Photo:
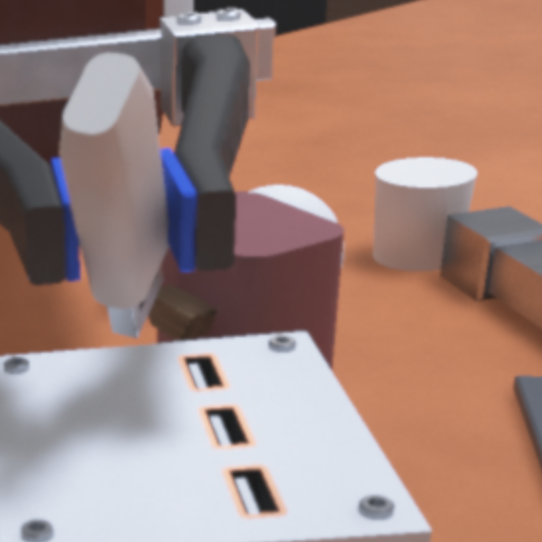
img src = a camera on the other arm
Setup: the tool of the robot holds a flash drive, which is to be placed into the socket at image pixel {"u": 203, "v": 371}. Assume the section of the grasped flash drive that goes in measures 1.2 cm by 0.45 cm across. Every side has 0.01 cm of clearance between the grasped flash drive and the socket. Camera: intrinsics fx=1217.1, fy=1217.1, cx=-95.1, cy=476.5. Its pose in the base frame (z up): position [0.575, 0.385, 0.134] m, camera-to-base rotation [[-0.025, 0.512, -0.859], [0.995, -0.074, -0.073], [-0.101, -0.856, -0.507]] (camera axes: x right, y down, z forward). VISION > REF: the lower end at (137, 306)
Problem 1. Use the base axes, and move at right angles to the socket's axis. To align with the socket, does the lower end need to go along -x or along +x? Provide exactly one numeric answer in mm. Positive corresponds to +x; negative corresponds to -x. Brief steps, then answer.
Move right ≈ 10.8 mm, along [0.16, 0.99, 0.00]
Move to the far side ≈ 0.4 mm, along [-0.99, 0.16, 0.00]
x: 10.8 × 0.16 + 0.4 × -0.99 = 1.3 mm
Answer: 1.3
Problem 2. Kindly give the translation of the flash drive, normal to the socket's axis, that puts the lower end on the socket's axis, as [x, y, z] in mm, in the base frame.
[1.4, 10.7, 0.0]
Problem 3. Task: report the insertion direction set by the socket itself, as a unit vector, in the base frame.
[0.00, 0.00, -1.00]
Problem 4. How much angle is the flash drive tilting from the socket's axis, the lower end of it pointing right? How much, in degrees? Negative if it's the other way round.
4
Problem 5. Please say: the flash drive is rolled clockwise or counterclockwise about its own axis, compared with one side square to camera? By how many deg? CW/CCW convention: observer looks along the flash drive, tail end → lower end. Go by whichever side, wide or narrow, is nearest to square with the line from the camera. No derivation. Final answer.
clockwise, 29°
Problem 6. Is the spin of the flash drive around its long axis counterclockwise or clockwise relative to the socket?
clockwise
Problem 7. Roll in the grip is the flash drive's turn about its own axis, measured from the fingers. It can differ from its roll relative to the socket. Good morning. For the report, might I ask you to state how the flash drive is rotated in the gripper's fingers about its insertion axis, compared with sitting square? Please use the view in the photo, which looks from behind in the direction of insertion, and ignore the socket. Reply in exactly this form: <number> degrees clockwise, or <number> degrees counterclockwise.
28 degrees clockwise
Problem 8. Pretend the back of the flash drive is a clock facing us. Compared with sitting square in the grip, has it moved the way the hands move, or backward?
It has moved the way the hands move, 28°.
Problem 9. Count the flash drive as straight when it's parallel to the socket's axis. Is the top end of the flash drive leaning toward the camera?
Yes
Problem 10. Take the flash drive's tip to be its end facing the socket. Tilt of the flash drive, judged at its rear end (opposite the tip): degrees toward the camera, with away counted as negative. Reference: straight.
35°
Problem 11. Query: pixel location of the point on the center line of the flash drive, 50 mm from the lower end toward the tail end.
(102, 100)
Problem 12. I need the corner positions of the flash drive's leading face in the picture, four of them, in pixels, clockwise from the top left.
(138, 273), (164, 279), (137, 339), (111, 332)
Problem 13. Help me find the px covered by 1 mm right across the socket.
6.1
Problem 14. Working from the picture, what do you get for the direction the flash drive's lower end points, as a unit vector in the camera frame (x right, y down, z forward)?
[0.26, 0.41, 0.88]
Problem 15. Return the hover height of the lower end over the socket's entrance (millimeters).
12.4 mm
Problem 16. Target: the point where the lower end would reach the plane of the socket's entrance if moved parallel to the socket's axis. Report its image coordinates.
(138, 373)
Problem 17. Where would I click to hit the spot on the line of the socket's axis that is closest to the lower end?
(205, 303)
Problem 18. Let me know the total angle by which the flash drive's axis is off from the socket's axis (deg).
35°
